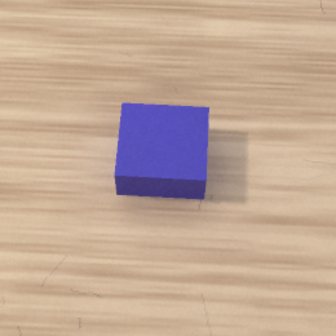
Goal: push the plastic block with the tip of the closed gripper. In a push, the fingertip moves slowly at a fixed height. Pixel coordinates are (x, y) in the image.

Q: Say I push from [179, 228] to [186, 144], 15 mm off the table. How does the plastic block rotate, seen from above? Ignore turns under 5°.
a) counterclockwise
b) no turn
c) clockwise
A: a
